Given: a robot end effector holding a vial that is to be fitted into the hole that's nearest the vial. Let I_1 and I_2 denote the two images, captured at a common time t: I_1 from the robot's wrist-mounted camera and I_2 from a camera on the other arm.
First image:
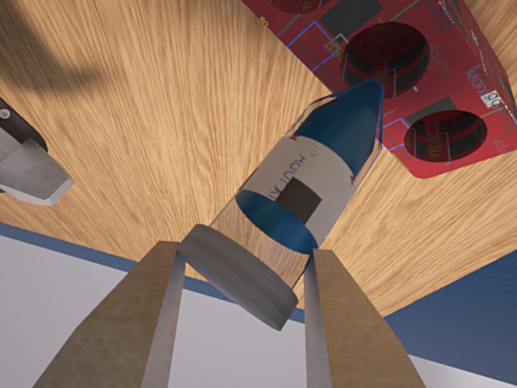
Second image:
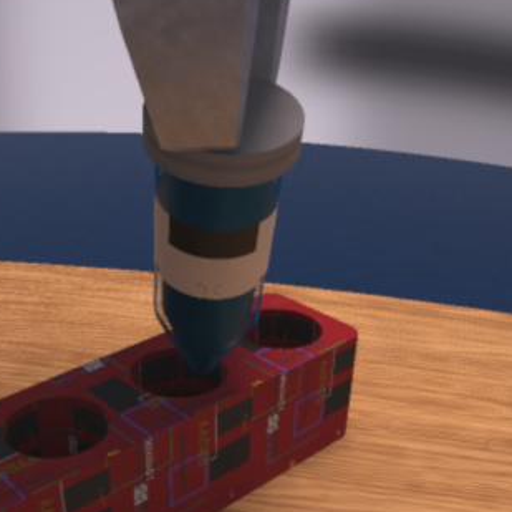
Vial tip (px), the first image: (374, 86)
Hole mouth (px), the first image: (382, 64)
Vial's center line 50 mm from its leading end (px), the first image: (301, 186)
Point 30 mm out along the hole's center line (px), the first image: (378, 123)
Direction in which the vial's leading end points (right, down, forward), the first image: [0.58, -0.73, 0.36]
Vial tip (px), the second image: (201, 364)
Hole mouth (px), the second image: (178, 371)
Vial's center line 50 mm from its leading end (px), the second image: (212, 237)
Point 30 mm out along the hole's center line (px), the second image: (177, 278)
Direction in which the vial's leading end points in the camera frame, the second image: [-0.04, 0.56, 0.83]
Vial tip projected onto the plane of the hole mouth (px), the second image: (201, 374)
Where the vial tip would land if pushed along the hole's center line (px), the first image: (374, 81)
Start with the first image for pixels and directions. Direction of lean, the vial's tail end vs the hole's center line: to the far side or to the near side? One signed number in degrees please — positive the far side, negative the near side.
1
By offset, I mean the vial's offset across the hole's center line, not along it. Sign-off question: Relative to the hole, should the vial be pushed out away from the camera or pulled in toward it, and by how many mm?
In toward the camera, 6.5 mm
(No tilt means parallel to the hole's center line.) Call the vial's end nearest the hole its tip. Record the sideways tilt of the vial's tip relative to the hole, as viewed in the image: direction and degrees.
Right, 22°
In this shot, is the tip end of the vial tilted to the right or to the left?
It's tilted to the right.
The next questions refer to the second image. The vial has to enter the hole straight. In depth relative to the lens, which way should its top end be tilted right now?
Away from the lens
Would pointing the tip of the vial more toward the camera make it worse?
No
